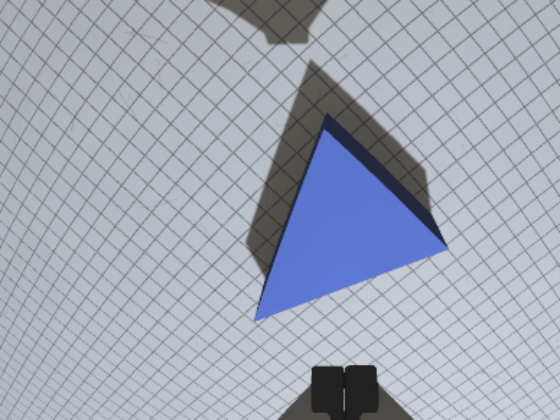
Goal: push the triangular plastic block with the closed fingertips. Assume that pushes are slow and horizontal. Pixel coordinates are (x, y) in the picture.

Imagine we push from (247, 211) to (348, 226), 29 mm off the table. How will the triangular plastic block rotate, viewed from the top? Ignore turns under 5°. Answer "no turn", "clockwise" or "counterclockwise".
no turn

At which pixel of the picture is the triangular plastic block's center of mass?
(339, 220)

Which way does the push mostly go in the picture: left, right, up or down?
right
